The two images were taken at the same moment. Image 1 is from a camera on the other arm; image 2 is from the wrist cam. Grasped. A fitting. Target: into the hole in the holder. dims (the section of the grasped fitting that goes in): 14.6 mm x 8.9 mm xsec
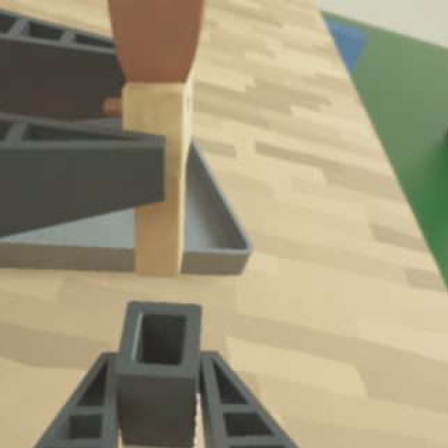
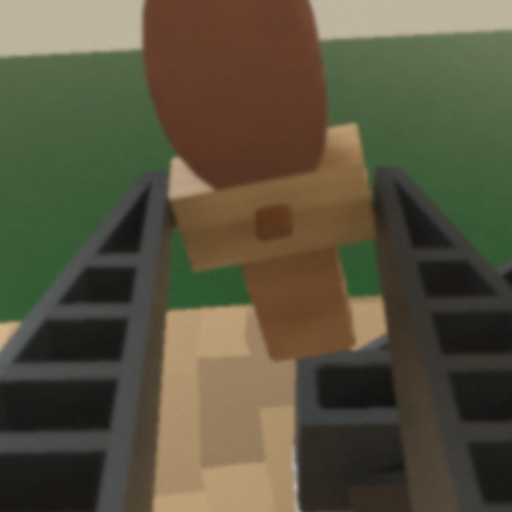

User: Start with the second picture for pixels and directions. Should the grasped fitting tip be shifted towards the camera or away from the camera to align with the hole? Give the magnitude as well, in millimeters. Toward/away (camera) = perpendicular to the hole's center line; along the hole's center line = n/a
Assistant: 1.8 mm away

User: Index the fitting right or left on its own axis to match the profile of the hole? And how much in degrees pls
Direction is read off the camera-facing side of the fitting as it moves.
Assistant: 0 degrees

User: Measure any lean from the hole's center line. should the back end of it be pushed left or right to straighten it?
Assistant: right

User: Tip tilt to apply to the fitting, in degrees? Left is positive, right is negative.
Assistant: +12°

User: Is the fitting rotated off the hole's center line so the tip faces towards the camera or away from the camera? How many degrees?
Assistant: 2 degrees away

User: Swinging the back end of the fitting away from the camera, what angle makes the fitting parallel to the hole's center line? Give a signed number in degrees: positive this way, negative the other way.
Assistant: 2
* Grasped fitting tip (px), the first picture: (160, 262)
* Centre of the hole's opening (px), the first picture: (160, 336)
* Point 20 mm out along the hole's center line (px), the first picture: (159, 261)
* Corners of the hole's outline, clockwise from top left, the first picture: (141, 311), (185, 313), (180, 364), (133, 361)
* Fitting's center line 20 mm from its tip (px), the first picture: (160, 168)
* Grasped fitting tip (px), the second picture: (311, 337)
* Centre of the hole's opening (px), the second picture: (361, 385)
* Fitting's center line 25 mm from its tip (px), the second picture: (281, 222)
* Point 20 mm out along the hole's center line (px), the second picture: (368, 300)
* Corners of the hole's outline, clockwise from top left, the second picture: (316, 365), (402, 363), (409, 405), (319, 408)
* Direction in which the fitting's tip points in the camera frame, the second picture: [0.21, 0.81, 0.54]
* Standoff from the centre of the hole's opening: 12.7 mm
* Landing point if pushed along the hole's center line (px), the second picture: (310, 389)
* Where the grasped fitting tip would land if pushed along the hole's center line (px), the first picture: (160, 308)
